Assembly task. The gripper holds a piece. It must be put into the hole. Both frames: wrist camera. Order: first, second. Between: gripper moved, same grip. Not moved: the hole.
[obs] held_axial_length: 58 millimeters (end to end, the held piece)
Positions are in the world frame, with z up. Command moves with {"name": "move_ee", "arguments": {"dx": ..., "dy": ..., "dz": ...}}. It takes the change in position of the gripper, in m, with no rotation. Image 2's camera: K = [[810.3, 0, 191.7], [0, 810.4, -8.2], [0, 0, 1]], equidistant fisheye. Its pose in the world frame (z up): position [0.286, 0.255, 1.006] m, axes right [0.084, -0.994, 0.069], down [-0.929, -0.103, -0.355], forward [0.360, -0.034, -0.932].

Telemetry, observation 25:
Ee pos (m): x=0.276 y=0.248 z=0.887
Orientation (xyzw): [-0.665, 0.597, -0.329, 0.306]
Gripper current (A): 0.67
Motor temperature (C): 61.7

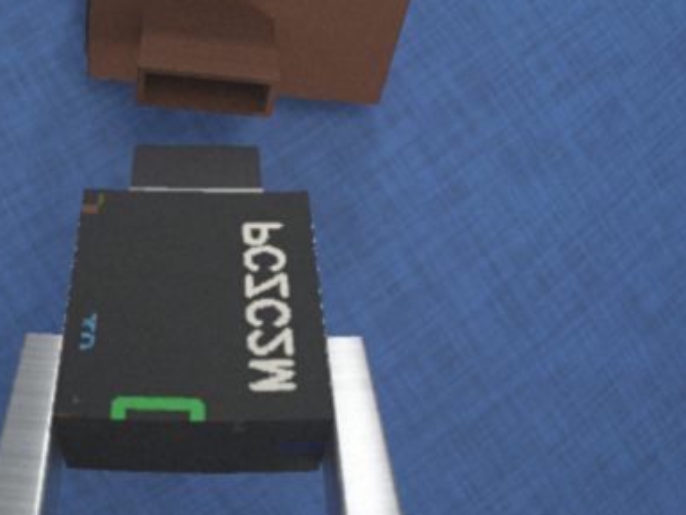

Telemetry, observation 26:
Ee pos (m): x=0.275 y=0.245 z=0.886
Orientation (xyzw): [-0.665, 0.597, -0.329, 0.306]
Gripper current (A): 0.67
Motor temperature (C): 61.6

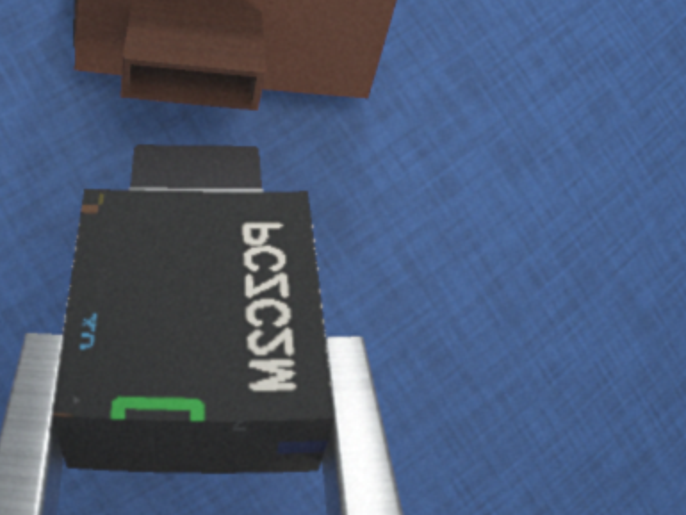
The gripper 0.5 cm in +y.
{"name": "move_ee", "arguments": {"dx": 0.000, "dy": 0.005, "dz": 0.000}}
